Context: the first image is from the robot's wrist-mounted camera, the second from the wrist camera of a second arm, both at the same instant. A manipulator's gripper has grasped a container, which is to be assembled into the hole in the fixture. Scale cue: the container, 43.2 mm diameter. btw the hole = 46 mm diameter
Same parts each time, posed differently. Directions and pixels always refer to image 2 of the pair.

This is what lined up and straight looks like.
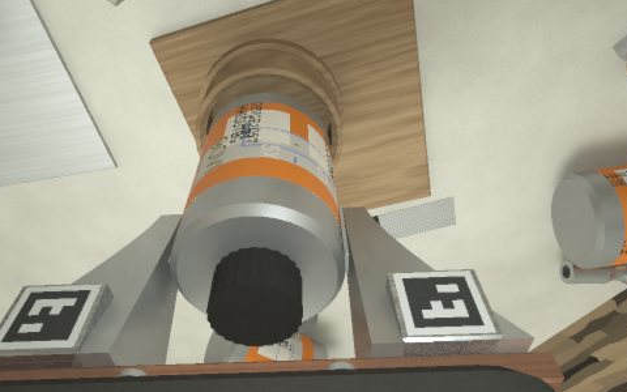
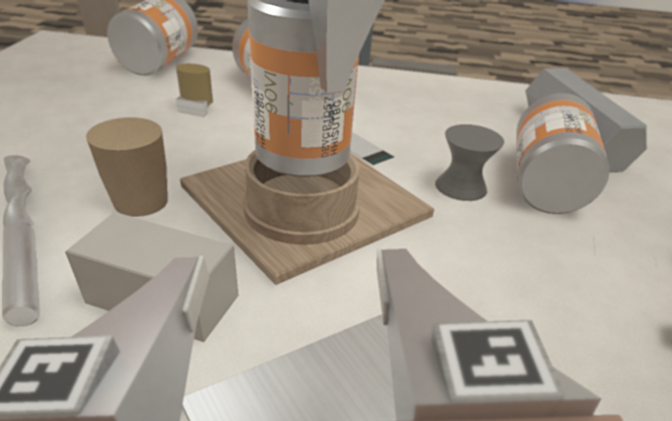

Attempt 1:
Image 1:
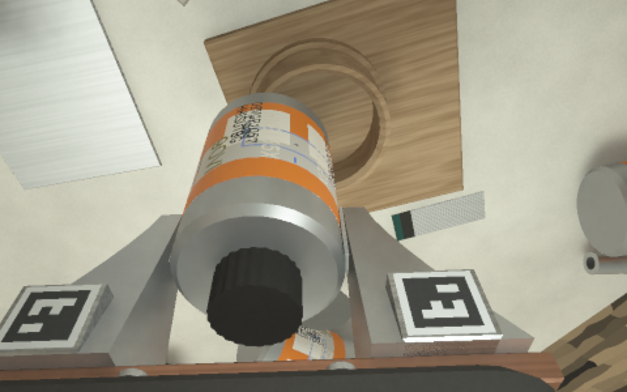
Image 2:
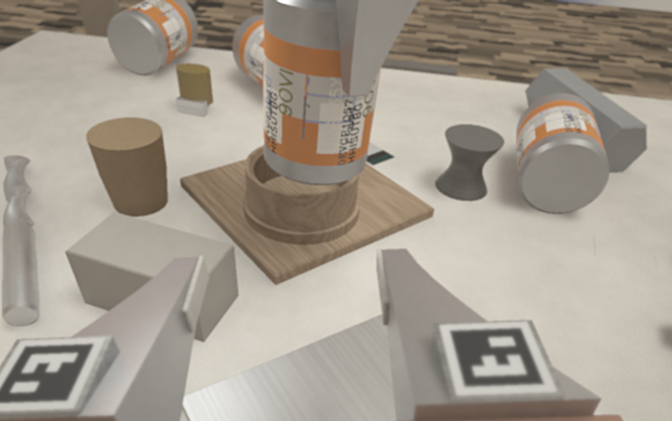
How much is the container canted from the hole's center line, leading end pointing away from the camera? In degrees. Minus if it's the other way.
1

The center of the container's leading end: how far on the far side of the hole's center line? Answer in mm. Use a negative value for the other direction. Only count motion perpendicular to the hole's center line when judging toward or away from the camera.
-18.6

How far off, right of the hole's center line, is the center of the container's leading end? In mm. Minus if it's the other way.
5.5
